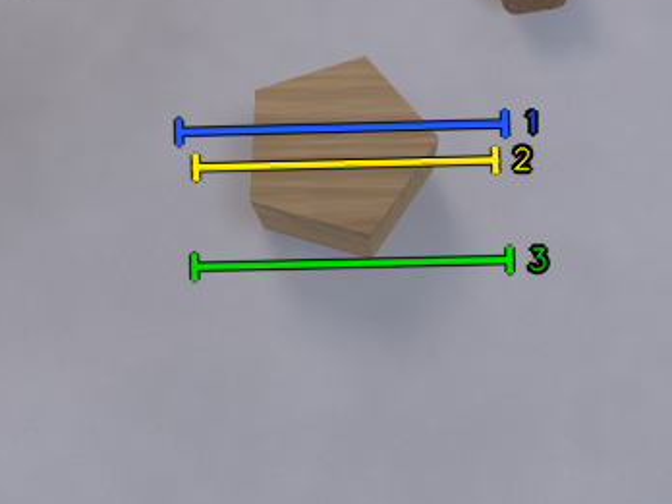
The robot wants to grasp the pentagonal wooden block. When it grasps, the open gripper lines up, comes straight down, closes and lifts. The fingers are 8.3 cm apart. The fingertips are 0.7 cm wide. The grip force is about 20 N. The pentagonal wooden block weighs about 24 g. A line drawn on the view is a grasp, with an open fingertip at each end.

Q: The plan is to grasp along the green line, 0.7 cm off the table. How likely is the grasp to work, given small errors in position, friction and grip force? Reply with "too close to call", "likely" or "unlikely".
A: unlikely
